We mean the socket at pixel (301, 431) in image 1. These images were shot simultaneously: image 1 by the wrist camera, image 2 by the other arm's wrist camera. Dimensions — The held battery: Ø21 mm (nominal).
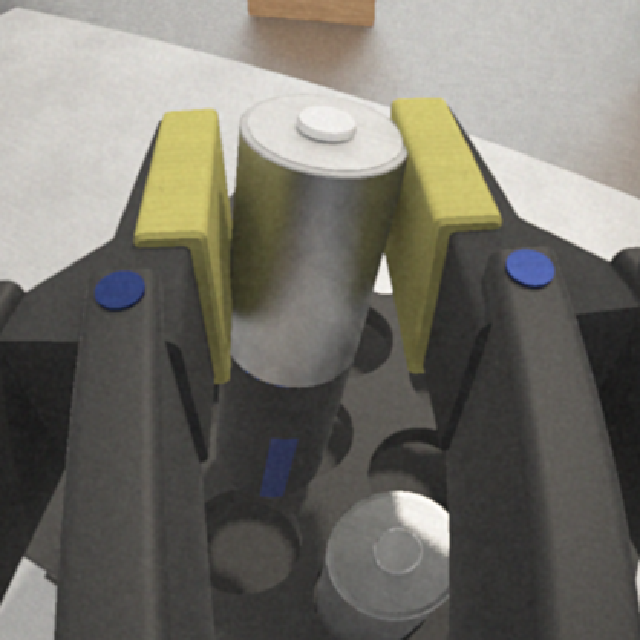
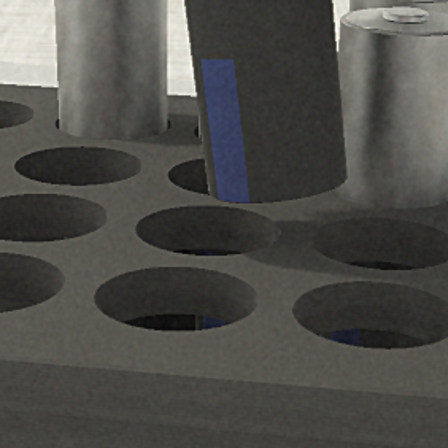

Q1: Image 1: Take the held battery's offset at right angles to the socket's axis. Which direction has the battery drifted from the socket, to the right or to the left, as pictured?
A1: It has drifted to the left.

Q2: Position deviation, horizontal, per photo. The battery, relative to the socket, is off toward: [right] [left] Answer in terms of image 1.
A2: Left

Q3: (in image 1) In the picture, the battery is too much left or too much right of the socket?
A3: Too much left

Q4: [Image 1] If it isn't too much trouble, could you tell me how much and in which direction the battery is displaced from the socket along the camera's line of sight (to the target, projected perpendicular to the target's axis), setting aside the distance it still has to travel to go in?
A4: 8.9 mm toward the camera

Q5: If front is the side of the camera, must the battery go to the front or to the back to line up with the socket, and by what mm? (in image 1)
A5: To the back, 8.9 mm.

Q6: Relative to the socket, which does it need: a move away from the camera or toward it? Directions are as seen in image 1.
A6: away

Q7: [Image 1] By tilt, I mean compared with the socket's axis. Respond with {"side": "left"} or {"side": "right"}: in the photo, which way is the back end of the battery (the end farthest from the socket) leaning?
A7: {"side": "right"}

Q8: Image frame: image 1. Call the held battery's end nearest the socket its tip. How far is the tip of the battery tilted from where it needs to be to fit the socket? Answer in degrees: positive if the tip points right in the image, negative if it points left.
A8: -7°

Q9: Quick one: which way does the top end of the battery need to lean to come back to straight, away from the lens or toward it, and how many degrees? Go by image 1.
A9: Toward the lens, 6°

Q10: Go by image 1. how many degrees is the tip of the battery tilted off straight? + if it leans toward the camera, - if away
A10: +6°
